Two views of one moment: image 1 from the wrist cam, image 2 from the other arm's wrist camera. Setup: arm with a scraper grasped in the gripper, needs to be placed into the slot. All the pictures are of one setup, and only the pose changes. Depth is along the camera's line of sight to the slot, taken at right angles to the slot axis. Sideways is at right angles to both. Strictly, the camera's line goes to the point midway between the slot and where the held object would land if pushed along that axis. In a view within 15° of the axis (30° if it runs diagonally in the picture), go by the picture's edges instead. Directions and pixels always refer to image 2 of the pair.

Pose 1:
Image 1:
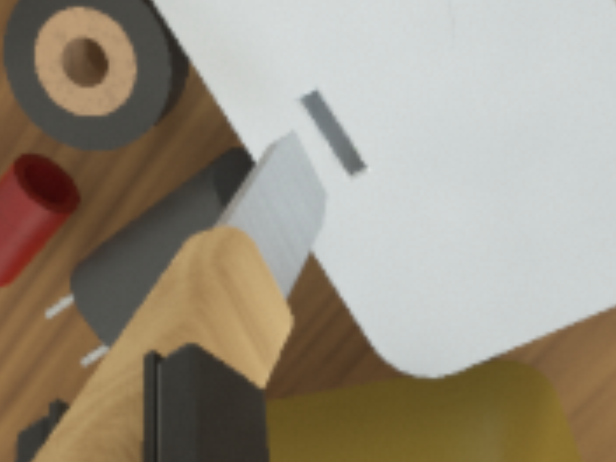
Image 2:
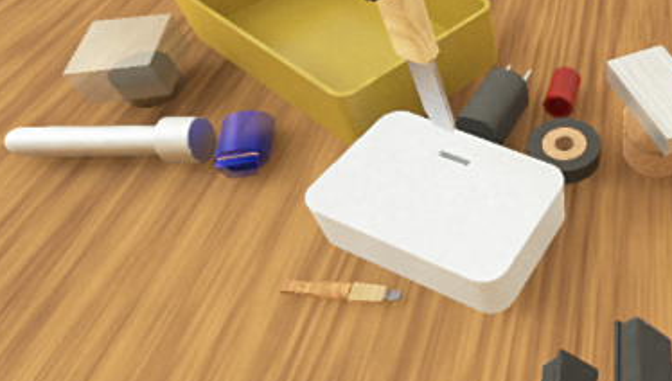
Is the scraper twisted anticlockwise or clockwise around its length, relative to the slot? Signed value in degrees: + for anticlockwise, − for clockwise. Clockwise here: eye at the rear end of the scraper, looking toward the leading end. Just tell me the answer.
-8
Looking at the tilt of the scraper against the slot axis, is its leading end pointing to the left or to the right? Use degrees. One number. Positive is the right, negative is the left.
3
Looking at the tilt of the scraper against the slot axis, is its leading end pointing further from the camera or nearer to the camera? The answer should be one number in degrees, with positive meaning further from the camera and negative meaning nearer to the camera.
-4
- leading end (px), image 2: (443, 128)
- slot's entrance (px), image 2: (454, 157)
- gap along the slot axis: 22 mm

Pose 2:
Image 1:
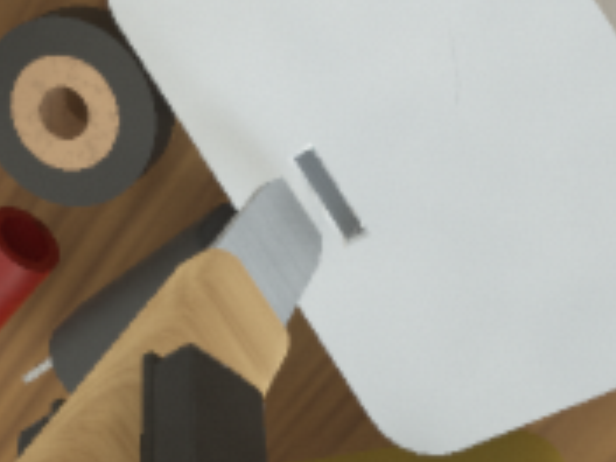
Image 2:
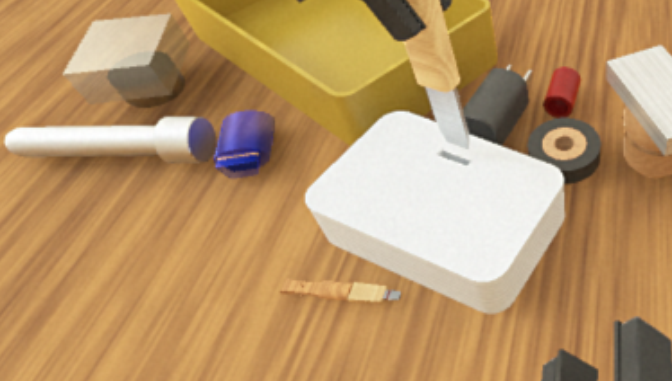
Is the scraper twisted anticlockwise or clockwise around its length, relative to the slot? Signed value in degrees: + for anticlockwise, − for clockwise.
1
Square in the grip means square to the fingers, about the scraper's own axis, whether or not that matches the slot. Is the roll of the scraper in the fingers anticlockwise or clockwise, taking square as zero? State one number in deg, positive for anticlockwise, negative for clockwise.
0
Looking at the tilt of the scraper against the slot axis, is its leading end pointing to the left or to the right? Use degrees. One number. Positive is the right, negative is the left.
2
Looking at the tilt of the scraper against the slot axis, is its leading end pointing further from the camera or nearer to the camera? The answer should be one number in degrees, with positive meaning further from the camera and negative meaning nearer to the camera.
1
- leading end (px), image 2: (457, 145)
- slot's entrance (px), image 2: (454, 157)
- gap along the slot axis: 7 mm

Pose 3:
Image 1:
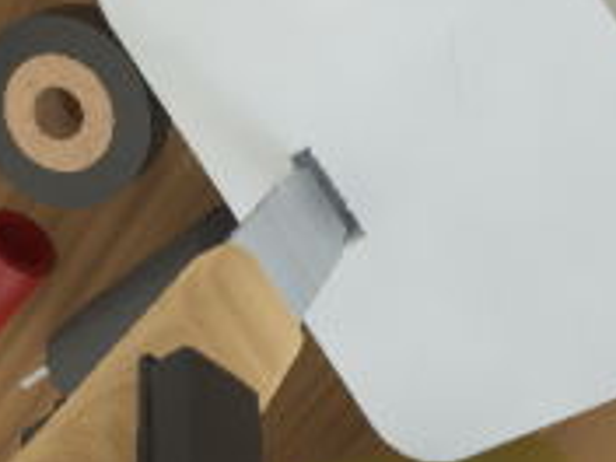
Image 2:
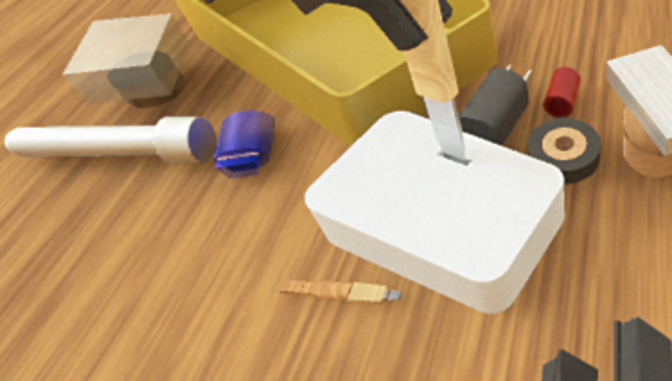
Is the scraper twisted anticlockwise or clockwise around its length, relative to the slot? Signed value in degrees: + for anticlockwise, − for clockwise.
0
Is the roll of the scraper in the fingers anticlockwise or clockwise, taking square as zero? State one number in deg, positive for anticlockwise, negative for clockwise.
0
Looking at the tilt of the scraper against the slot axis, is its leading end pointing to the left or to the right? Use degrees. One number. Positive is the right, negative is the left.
0
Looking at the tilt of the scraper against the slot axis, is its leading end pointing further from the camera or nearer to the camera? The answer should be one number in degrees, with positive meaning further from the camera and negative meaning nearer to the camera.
0
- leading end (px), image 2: (454, 155)
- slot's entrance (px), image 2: (454, 157)
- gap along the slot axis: 1 mm
